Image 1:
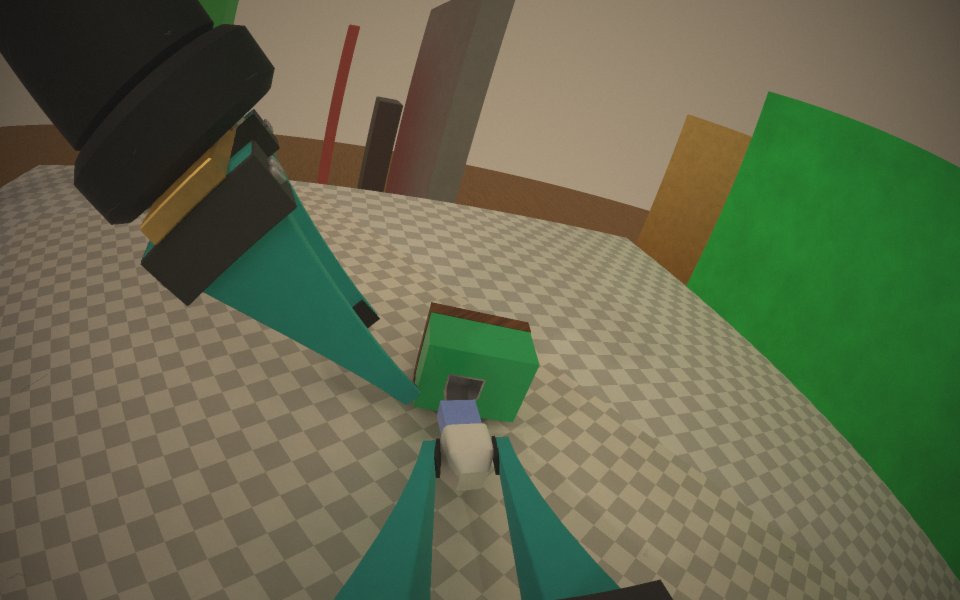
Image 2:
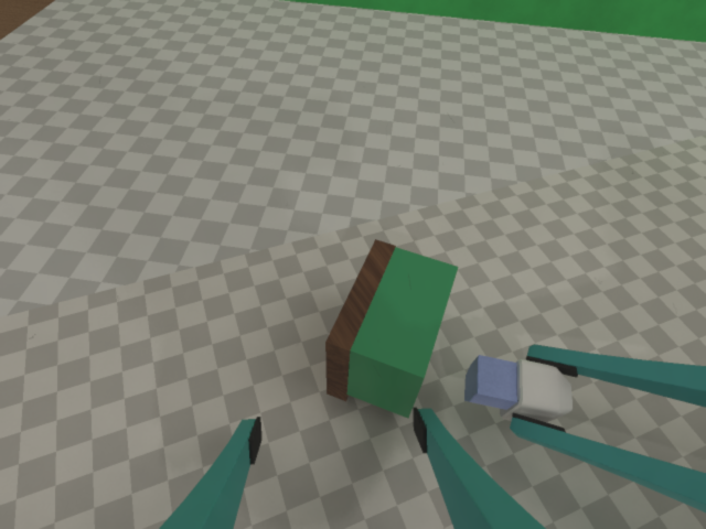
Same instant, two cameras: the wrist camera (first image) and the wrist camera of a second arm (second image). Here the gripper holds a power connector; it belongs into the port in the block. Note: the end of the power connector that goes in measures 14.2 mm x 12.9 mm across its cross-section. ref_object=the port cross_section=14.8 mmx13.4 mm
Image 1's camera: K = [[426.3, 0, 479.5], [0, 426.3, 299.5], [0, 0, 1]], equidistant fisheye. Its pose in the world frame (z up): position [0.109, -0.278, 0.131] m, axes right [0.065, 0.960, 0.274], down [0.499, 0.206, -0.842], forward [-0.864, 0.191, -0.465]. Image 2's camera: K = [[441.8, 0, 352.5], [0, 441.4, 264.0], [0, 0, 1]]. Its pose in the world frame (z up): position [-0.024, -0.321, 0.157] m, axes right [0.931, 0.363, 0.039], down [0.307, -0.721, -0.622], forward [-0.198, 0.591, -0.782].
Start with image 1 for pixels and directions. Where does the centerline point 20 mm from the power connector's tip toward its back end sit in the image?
[465, 456]
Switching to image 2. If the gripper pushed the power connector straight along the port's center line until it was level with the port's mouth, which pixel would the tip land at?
[426, 364]
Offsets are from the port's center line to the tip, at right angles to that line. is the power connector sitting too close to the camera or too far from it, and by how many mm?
too close to the camera, 4.0 mm
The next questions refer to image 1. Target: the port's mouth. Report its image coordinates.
[462, 391]
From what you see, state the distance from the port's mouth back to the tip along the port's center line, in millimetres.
15.0
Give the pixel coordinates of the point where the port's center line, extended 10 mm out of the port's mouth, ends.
[463, 409]
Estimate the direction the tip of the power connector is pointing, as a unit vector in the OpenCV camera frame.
[-0.23, -0.57, 0.79]
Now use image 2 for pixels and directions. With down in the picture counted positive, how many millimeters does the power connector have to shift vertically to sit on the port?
-2.6 mm
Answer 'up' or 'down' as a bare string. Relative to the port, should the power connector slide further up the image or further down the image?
up
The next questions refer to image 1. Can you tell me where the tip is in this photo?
[454, 412]
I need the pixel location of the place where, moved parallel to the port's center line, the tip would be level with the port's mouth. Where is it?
[453, 385]
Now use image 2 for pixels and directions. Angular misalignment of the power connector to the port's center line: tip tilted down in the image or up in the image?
Down
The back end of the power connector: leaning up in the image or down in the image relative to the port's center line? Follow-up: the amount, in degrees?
8 degrees up
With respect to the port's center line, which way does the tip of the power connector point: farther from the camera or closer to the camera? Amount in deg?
8 degrees closer
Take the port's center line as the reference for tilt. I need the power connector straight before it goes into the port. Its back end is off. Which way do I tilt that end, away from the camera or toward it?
Toward the camera.
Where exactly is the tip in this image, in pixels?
[470, 380]
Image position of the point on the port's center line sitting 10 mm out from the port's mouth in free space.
[457, 367]
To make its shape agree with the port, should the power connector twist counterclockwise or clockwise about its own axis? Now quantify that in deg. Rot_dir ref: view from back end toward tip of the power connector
4 degrees clockwise
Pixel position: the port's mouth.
[428, 357]
